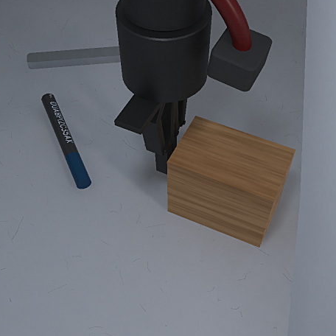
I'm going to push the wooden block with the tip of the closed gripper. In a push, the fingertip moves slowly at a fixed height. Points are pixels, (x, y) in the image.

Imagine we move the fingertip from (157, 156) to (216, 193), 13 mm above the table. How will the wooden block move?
It slides along with almost no turn.
